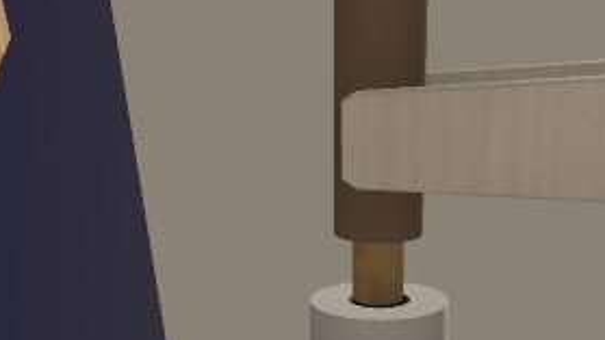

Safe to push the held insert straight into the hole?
Yes. It's lined up and straight, so push it straight in.
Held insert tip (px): (377, 297)
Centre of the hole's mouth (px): (379, 299)
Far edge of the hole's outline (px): (379, 291)
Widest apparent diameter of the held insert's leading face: 51 px
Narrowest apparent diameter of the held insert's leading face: 14 px
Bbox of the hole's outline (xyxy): [350, 291, 407, 307]
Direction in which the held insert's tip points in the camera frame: [0.00, 0.95, 0.31]
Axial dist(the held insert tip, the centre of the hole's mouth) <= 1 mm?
Yes
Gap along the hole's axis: 0.2 mm
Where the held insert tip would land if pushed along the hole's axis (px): (377, 298)
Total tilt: 0.1 degrees
